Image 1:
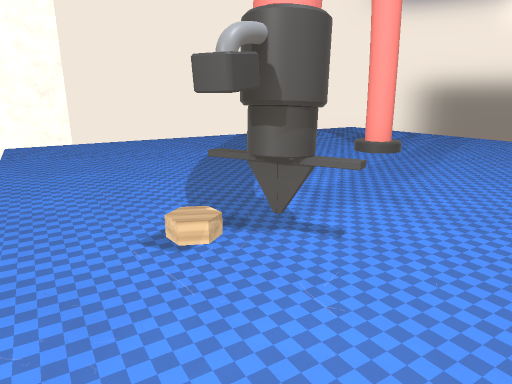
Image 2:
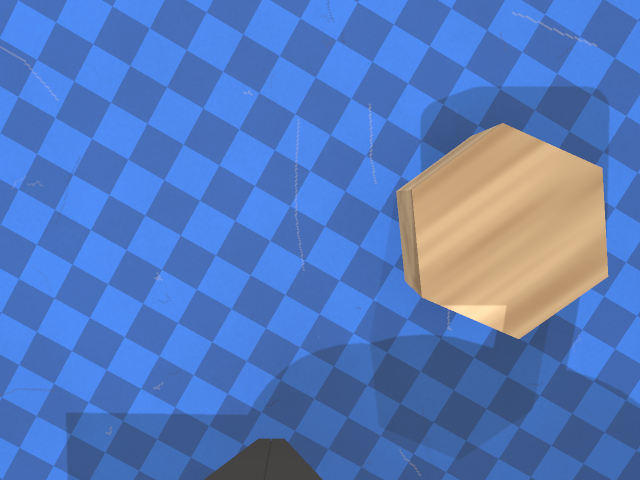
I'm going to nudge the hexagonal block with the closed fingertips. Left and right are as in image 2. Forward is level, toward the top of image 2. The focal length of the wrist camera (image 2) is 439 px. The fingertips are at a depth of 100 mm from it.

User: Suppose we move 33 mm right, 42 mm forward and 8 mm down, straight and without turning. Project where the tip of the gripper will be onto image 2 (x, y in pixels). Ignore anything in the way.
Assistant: [411, 263]

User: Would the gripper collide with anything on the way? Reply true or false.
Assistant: true
